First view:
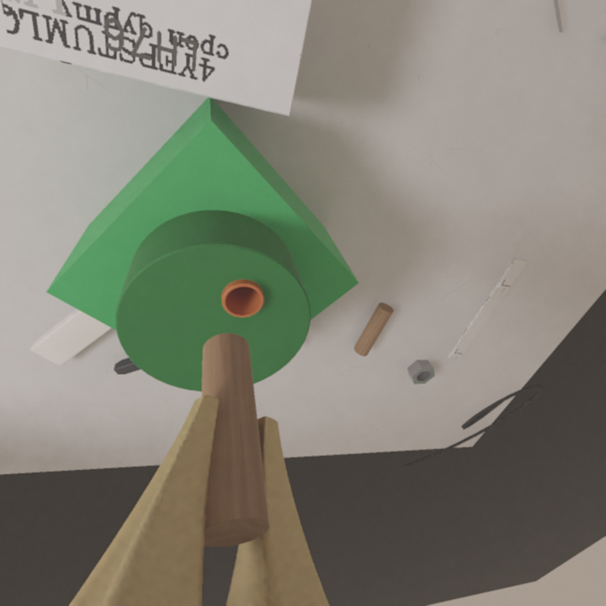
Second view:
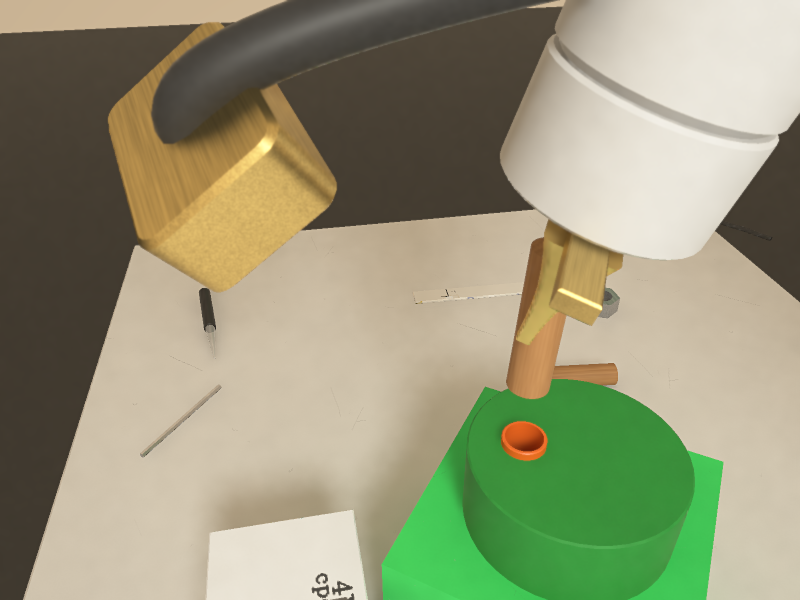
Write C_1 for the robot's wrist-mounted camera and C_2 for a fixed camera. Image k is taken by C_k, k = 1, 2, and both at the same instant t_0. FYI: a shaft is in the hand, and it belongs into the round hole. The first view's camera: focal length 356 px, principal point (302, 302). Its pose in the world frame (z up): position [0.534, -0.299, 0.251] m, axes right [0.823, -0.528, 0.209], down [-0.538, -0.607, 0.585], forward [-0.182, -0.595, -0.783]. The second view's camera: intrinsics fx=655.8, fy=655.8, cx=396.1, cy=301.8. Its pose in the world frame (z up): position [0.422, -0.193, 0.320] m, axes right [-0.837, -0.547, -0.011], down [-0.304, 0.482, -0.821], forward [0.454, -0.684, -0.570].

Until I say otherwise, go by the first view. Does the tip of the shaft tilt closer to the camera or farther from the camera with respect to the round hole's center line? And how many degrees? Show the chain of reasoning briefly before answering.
If it were straight, the shaft would be seen about 43° from end-on
It's seen about 46° from end-on
Its tail end leans 46 - 43 = 3° farther from the camera, so its tip points closer to the camera
Answer: 3 degrees closer
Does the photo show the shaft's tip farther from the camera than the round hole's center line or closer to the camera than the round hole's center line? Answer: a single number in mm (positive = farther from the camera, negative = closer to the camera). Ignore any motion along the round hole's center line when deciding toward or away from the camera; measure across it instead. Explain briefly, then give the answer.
The first view: tip at (226, 349), round hole at (243, 301)
The second view: tip at (527, 384), round hole at (524, 436)
Let g be the gap along the axis, d the offset away from the first view's camera, and s the offset to the right in the first view
s ≈ -8.2 mm
In the first view it looks 15.7 mm out along the axis: 0.59 g + 0.81 d + 0.04 s = 15.7
In the second view it looks -1.5 mm across the axis (right is positive): 0.8 d - 0.6 s = -1.5
Solving: g = 38.2 mm, d = -8.0 mm
Answer: -8.0
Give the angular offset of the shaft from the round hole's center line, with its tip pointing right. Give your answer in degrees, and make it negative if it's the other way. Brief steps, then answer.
Tip at (226, 349)
50 mm back along its center line: (233, 502)
If it were straight, that would be at (235, 496)
The difference has a component of 3.1 px left
At about 4.37 px/mm, that's 3.1 / 4.37 = 0.7 mm
Its tail end leans asin(0.7 / 50) = 1° that way, so its tip points right
Answer: 1
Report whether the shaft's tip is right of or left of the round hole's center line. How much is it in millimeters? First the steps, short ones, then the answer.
Tip at (226, 349), round hole at (243, 301)
Gap along the axis ≈ 38.5 mm
Pushed straight in, it lands at (222, 287)
Its miss has a component of 19.1 px left
Scale that way ≈ 2.33 px/mm
Offset = 19.1 / 2.33 = 8.2 mm
Answer: 8.2 mm left
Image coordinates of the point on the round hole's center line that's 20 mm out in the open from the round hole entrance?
(247, 330)
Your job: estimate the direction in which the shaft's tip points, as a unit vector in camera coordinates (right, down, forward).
[-0.19, -0.63, 0.75]
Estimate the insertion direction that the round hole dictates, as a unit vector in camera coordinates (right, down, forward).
[-0.21, -0.59, 0.78]
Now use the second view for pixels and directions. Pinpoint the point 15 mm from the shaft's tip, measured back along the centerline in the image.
(534, 351)
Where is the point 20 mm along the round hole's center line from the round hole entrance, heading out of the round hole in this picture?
(529, 401)
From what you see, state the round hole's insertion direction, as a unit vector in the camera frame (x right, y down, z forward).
[0.01, 0.82, 0.57]
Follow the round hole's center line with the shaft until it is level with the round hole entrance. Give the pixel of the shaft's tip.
(517, 456)
